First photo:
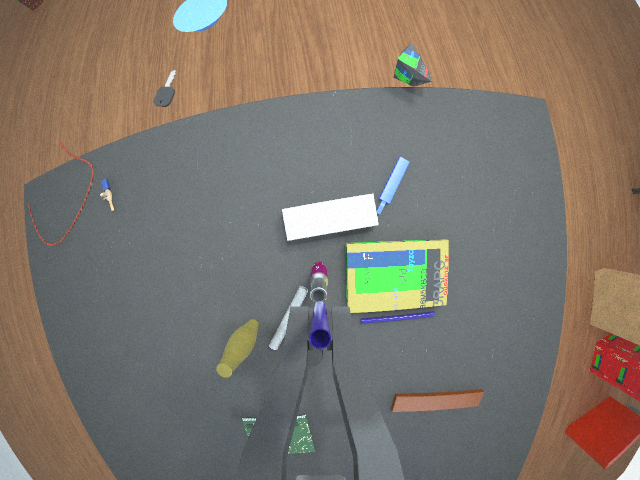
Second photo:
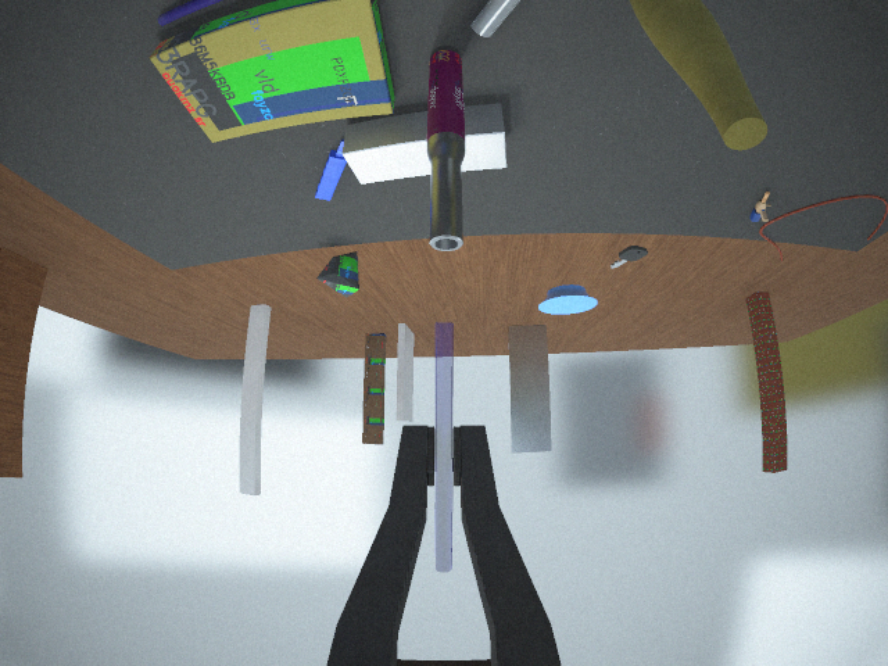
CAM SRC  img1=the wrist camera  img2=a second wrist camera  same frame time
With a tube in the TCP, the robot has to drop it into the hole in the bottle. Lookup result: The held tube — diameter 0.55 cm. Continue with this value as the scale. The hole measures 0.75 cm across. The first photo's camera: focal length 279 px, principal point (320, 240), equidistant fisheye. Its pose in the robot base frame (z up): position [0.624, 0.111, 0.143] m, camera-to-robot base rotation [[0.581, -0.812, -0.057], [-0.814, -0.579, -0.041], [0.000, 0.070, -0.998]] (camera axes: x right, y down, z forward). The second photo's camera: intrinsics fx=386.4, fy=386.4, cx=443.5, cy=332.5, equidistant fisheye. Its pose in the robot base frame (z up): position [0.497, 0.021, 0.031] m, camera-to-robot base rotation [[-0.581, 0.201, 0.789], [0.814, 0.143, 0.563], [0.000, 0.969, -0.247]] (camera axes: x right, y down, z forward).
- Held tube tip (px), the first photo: (319, 306)
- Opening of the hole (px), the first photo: (318, 295)
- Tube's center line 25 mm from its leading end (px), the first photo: (319, 311)
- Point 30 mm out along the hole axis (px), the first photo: (318, 311)
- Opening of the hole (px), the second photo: (446, 244)
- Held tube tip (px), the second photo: (444, 323)
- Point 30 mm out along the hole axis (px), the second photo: (446, 336)
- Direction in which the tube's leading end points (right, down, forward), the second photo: [0.00, -1.00, 0.05]
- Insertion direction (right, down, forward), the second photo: [0.00, -0.97, 0.25]
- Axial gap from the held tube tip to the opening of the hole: 25.5 mm
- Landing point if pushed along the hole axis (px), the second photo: (444, 246)
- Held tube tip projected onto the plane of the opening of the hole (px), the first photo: (319, 293)

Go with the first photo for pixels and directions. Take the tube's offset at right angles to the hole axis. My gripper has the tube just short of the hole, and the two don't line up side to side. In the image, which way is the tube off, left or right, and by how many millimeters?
Right, 0.7 mm

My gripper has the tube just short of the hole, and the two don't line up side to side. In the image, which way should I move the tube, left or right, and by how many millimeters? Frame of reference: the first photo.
Left, 0.7 mm

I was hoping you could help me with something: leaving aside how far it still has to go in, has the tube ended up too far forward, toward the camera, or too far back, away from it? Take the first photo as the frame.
forward

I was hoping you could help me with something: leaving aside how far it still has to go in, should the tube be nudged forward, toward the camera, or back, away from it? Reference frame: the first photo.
back

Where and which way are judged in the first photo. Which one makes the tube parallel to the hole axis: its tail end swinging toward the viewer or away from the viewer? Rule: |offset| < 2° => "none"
Away

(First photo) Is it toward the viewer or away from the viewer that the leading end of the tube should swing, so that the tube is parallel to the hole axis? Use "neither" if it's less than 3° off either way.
Toward
